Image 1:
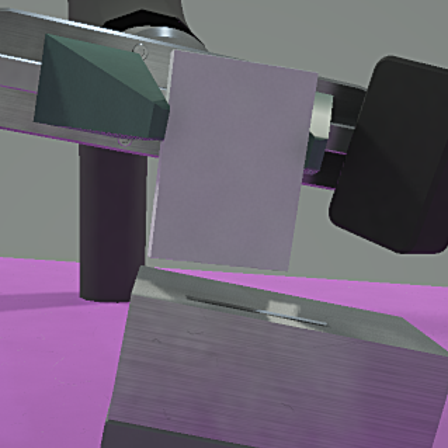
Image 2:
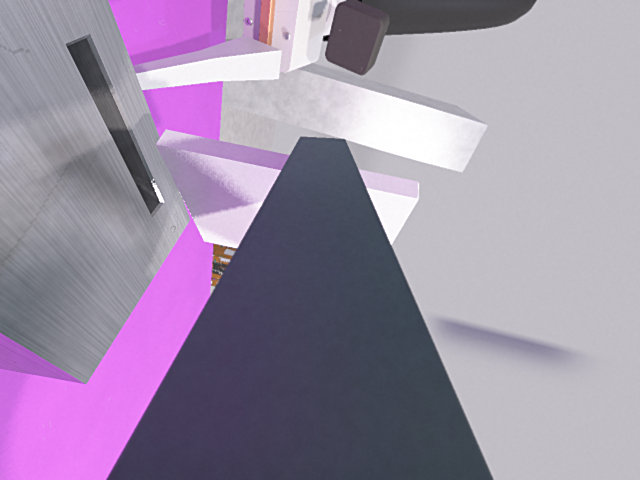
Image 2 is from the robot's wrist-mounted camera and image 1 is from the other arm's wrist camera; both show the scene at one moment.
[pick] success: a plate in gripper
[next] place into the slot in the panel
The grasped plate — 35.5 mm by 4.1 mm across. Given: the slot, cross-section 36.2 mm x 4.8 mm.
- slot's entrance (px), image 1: (257, 311)
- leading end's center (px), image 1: (218, 263)
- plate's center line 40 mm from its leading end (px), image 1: (240, 98)
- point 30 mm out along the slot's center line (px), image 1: (284, 193)
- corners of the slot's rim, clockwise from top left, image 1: (187, 295), (325, 323), (329, 327), (187, 299)
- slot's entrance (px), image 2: (127, 143)
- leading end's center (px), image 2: (188, 196)
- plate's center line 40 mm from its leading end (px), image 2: (355, 231)
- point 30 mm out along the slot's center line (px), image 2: (268, 161)
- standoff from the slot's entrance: 9.8 mm
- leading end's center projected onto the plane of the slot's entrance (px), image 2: (148, 190)
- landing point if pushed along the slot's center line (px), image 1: (210, 301)
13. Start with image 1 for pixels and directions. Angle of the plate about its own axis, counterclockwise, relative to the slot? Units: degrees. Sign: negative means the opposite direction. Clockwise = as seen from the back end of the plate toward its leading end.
11.7
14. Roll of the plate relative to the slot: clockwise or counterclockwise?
counterclockwise
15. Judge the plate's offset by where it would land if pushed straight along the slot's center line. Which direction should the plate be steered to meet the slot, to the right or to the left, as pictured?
It should be steered to the right.
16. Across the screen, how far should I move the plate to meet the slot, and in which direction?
12.3 mm to the right
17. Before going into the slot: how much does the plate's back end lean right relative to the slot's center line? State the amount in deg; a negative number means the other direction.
-4.4
